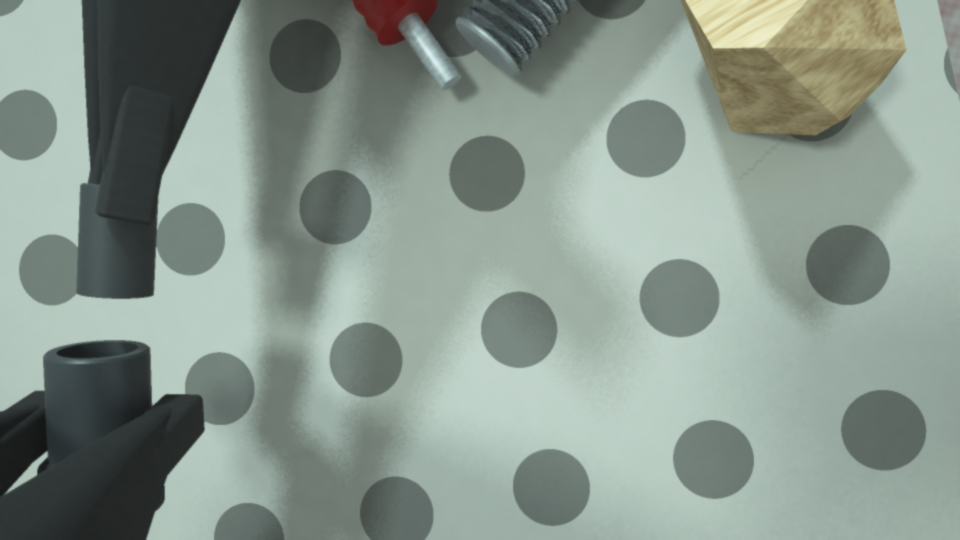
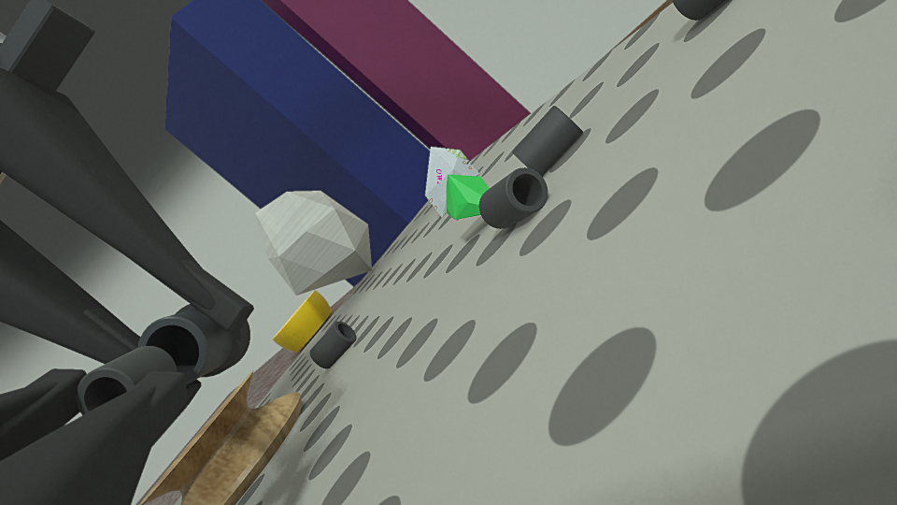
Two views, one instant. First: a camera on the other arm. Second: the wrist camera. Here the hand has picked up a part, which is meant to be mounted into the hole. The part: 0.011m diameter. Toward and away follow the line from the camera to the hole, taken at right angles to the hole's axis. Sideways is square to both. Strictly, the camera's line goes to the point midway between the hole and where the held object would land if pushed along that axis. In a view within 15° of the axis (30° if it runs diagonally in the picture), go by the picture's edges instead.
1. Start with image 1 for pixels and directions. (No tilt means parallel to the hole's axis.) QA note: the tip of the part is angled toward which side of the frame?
Left
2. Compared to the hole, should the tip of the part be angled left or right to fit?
Right.
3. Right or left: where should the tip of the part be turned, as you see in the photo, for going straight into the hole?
right
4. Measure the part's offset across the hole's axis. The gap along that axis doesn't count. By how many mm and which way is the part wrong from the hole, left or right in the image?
2.8 mm right
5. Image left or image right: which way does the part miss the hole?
Image right
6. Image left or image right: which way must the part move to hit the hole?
Image left
